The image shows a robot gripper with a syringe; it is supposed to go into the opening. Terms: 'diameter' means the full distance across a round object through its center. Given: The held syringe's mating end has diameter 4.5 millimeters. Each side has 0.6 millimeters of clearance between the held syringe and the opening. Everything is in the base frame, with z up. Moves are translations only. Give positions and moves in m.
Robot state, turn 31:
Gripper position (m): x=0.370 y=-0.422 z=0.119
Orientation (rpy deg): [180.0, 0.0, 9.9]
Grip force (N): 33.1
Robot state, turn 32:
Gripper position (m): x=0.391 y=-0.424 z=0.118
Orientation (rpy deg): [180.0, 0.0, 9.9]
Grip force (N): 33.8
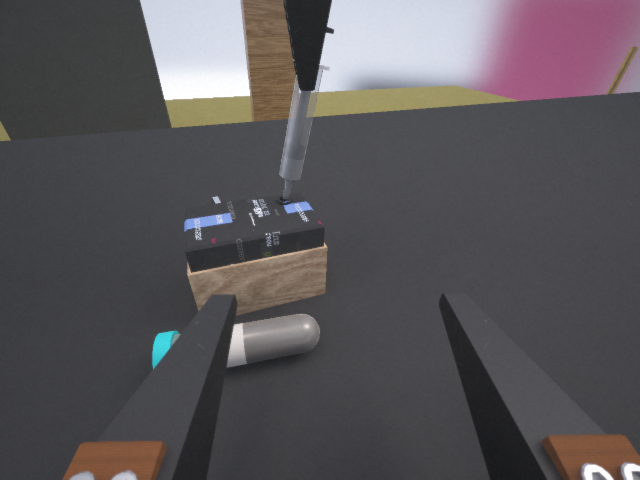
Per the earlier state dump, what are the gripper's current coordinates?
x=0.391 y=-0.424 z=0.118
